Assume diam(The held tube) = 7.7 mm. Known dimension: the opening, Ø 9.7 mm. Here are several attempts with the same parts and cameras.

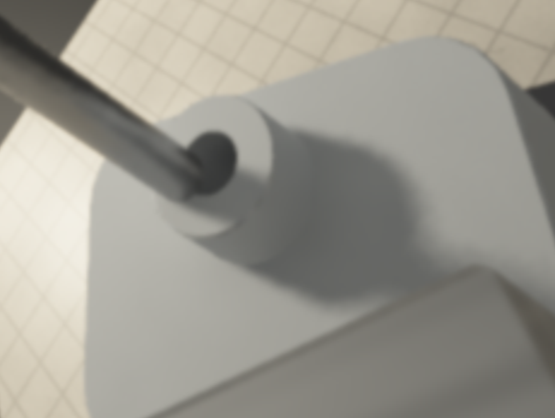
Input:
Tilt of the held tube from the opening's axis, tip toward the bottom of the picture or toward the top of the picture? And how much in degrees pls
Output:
down, 1°
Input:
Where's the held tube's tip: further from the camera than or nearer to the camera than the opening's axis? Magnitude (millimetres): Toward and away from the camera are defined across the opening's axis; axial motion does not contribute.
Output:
further, 2.8 mm
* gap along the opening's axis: 0.3 mm

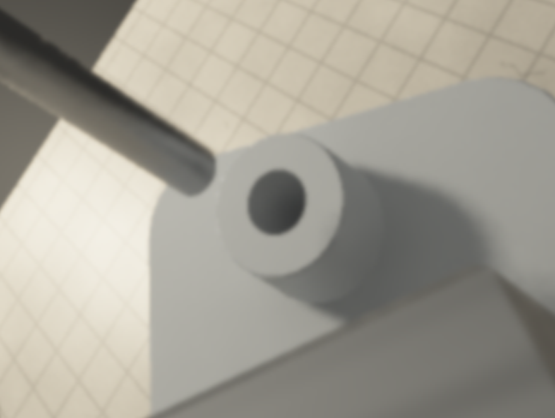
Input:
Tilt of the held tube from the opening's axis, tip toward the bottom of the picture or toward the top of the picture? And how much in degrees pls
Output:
0°
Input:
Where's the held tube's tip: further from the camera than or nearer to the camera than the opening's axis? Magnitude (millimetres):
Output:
further, 4.7 mm
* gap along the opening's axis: 12.0 mm

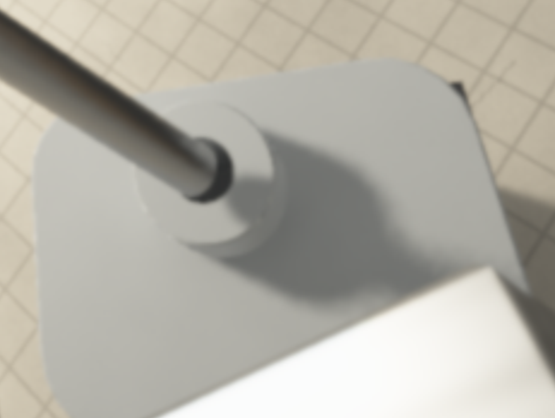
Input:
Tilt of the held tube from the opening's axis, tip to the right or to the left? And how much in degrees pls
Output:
right, 21°
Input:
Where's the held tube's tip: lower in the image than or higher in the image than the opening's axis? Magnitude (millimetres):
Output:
lower, 1.3 mm
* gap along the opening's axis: 5.7 mm

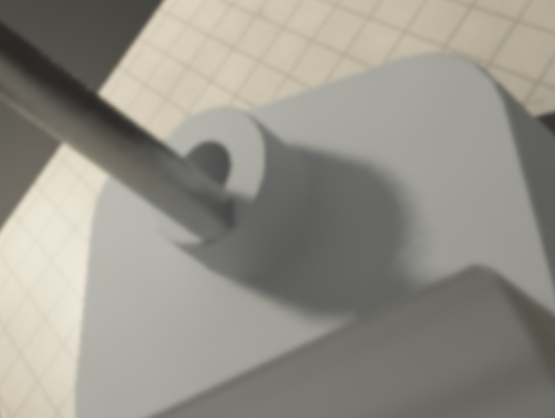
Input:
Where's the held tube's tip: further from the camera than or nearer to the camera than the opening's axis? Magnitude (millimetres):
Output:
nearer, 5.6 mm
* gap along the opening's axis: 0.2 mm

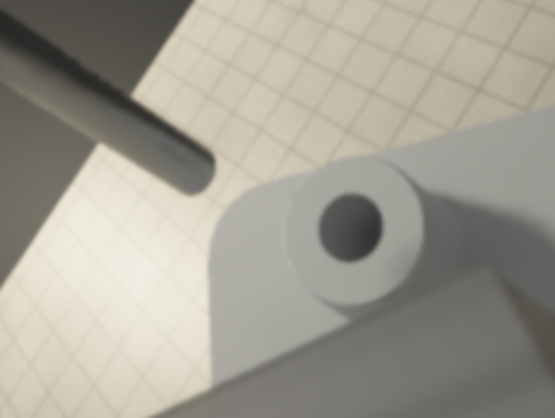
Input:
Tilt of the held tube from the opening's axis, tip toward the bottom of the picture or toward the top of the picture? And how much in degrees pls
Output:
up, 1°
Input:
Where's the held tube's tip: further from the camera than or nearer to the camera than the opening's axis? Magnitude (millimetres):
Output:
further, 12.6 mm
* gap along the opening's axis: 16.6 mm

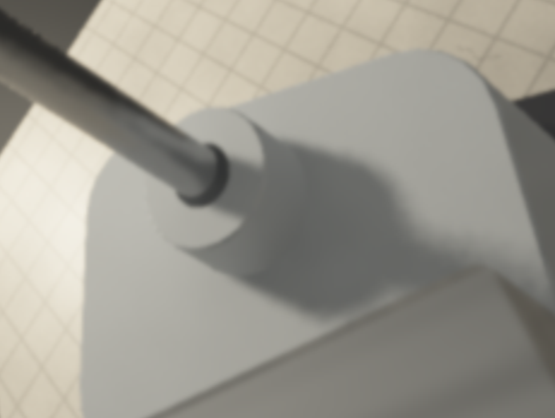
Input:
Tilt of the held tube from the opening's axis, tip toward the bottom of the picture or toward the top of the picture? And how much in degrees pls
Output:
0°
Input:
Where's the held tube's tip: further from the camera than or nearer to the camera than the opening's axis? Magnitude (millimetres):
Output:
0.0 mm
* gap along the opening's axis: 1.7 mm

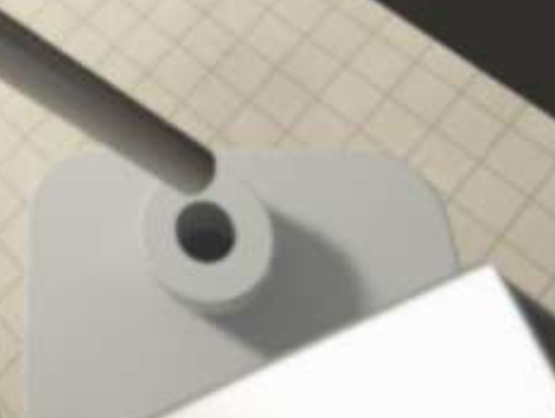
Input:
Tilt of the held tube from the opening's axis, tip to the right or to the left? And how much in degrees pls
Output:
right, 32°
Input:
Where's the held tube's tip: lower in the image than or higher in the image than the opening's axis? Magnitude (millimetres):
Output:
higher, 3.5 mm
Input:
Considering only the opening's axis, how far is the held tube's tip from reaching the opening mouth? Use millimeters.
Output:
Can't tell exactly when looking along the axis: probably 13 to 30 mm. A side view would help.
